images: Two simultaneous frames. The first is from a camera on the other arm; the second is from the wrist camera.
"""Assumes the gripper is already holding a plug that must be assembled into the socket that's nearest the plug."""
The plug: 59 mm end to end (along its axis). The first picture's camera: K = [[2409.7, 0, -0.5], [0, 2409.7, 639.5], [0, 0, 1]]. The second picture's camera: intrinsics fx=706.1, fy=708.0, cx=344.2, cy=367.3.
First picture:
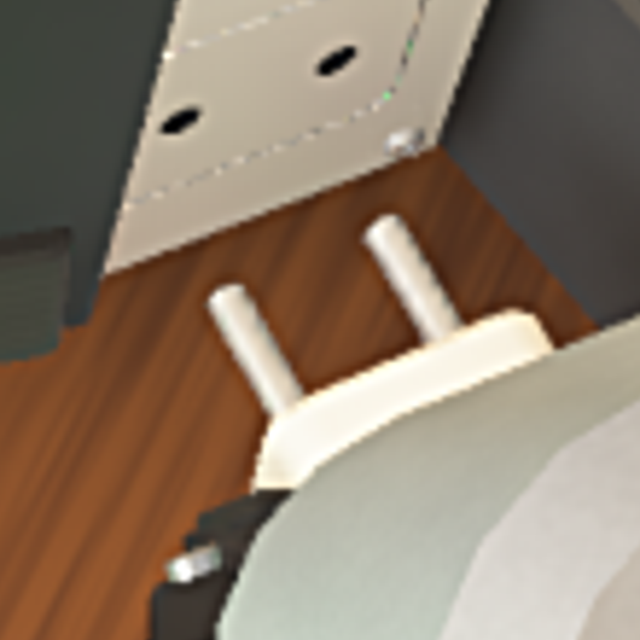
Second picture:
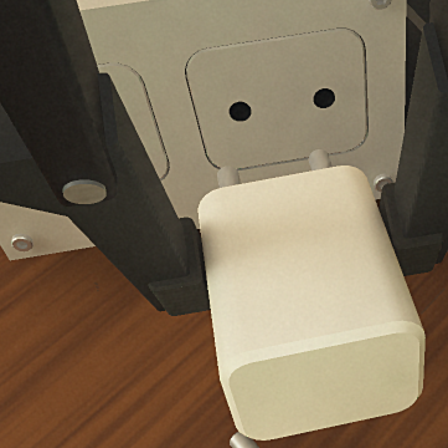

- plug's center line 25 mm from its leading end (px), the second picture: [293, 246]
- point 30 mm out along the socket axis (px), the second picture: [301, 192]
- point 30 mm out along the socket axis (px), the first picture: [379, 319]
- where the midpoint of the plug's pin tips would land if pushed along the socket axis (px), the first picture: [221, 105]
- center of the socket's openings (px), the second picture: [282, 105]
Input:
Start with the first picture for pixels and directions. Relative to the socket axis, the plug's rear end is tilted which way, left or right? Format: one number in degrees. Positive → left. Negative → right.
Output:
-2
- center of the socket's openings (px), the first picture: [258, 91]
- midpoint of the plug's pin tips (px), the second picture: [273, 165]
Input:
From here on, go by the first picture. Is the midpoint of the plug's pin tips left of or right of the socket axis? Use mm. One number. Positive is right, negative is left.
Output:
-4
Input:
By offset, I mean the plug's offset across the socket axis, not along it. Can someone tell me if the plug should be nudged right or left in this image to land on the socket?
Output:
It should be nudged right.
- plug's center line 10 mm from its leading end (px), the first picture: [346, 335]
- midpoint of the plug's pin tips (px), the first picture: [302, 259]
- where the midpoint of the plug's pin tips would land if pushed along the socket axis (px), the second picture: [262, 108]
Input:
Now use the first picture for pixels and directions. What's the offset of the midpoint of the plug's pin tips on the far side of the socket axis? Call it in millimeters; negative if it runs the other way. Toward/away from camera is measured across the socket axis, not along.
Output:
-2
